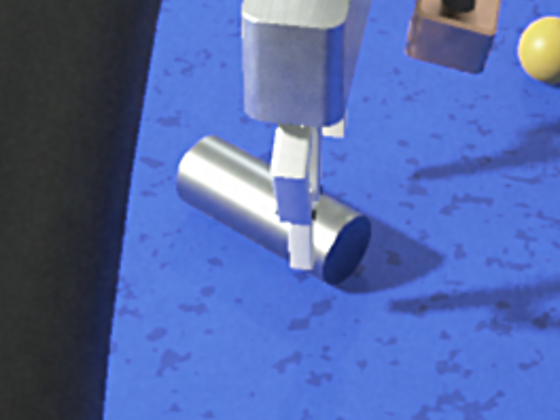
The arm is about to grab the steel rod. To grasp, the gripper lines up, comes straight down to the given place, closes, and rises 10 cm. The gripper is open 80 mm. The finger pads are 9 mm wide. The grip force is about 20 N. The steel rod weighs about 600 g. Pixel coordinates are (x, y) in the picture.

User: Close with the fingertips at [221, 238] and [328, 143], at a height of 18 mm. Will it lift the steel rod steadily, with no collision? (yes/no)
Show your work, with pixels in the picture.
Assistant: Way in: clear.
The fingers overlap it by 16 mm from their tips.
Width at the pads: 34 mm
Once gripped, the pads press on it about 5° from head-on.
Weight: about 600 g
Center of mass: [272, 209], 6 mm horizontally from the middle of where it's gripped
The pads can hold that.
Answer: yes
